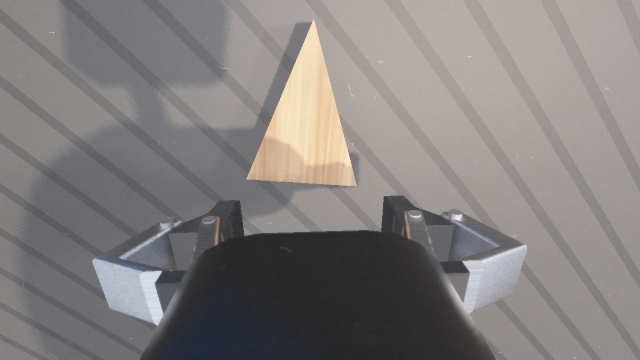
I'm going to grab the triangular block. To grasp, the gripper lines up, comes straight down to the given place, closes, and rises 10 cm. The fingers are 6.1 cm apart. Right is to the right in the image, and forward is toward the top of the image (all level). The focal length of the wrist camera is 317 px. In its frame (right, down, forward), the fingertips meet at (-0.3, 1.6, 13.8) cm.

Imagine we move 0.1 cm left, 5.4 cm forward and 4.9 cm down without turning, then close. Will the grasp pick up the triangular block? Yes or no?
Yes

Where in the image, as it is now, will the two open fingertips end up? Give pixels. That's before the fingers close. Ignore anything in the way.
(248, 76) and (367, 73)

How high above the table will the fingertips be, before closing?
1.4 cm
